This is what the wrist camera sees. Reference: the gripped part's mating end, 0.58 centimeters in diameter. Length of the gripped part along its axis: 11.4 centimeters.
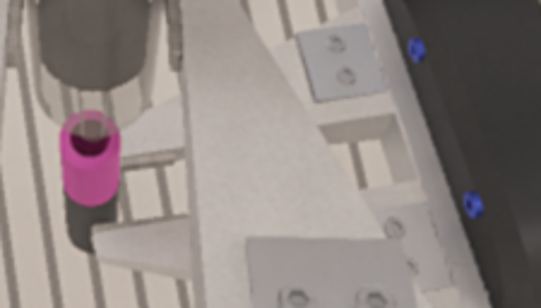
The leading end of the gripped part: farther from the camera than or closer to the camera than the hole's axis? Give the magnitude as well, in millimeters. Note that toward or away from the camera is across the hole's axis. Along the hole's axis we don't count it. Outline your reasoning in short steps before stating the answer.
Leading end at (92, 129), hole at (89, 138)
Gap along the axis ≈ 0.9 mm
Pushed straight in, it lands at (92, 131)
Its miss has a component of 7.0 px farther from the camera
Scale that way ≈ 5.07 px/mm
Offset = 7.0 / 5.07 = 1.4 mm
Final answer: 1.4 mm farther
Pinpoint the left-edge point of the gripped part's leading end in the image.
(80, 129)
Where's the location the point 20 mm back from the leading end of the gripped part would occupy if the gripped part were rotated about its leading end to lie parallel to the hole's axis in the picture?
(92, 85)
